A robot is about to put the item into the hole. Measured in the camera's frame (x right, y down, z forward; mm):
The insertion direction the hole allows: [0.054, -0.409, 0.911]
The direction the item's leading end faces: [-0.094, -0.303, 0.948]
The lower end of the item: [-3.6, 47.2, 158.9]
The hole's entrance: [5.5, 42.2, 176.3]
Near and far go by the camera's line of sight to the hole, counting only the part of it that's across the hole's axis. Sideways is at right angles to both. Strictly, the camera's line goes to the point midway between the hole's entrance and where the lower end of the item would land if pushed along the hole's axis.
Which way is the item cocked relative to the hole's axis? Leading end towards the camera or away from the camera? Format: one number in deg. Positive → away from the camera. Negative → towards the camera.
7.0

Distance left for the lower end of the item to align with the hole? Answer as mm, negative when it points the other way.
-8

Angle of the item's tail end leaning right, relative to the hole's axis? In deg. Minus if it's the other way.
8.1

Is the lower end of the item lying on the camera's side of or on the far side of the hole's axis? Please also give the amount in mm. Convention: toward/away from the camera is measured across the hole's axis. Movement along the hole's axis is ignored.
Camera's side, 2 mm
